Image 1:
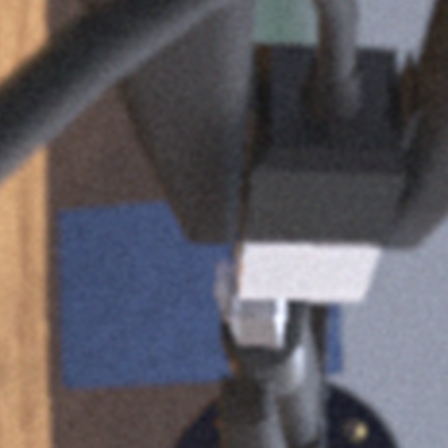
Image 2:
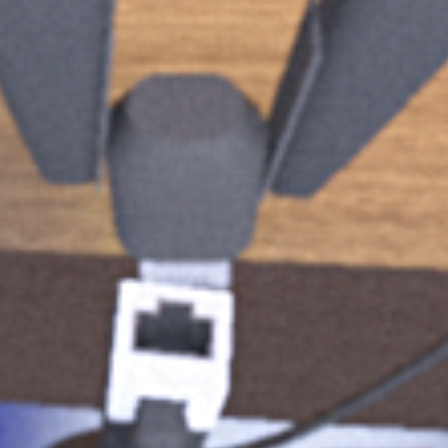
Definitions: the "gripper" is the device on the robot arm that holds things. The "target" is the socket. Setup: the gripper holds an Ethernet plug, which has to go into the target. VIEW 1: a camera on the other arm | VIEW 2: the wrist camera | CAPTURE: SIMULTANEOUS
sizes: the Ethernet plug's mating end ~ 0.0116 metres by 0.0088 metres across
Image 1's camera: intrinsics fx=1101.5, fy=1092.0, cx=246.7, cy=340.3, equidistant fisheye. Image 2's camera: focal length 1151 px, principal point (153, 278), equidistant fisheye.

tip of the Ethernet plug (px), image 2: (185, 265)
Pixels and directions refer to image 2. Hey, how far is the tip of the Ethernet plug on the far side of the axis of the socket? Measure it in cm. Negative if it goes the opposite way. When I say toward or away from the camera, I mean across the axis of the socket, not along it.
+0.51
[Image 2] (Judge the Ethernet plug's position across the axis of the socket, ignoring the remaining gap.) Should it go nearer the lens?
Yes
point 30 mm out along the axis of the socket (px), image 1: (283, 325)
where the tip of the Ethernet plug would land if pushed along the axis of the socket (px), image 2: (176, 303)
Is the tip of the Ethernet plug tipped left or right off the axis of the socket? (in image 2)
right
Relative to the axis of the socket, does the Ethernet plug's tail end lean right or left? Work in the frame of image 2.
left
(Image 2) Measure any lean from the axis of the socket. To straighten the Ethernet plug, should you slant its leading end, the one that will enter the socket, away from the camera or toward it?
toward
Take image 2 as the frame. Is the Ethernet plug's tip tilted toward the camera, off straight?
No.
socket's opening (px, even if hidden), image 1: (300, 242)
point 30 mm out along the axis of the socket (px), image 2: (196, 231)
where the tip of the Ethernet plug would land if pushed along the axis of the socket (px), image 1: (261, 242)
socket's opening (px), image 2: (173, 334)
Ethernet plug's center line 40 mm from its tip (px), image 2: (185, 121)
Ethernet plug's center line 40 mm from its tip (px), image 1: (270, 350)
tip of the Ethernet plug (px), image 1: (256, 279)
